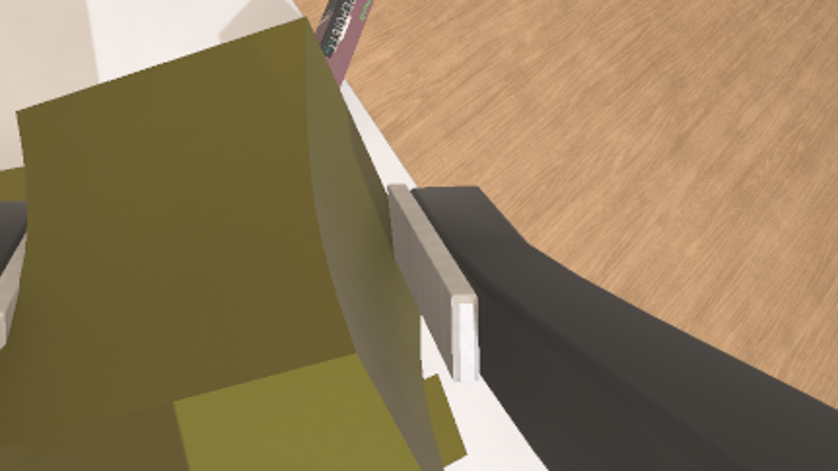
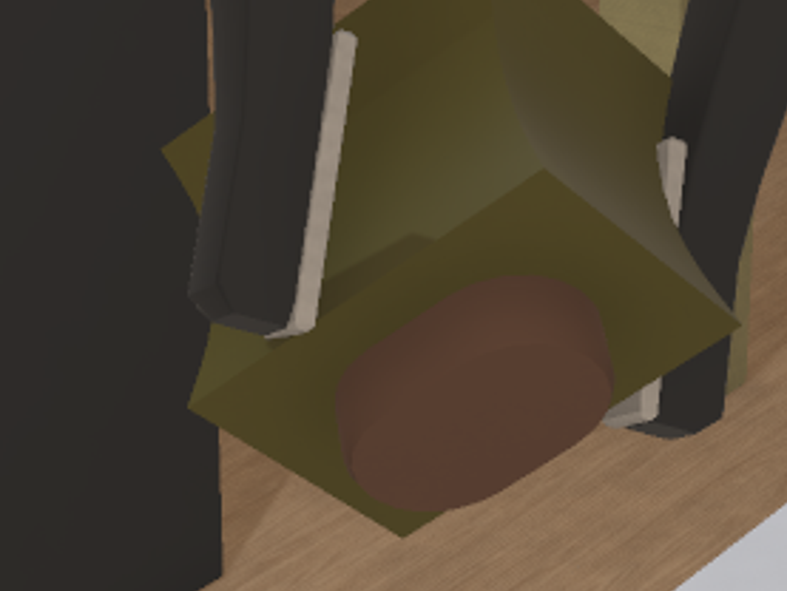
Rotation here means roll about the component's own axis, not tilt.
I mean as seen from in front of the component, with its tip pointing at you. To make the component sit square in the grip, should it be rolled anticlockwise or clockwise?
Anticlockwise

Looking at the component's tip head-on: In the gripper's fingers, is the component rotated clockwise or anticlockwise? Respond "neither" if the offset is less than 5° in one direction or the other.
Clockwise

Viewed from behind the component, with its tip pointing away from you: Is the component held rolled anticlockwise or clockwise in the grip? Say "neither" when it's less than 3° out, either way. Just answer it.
Anticlockwise

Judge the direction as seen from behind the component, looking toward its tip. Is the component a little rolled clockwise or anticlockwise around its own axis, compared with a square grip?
Anticlockwise
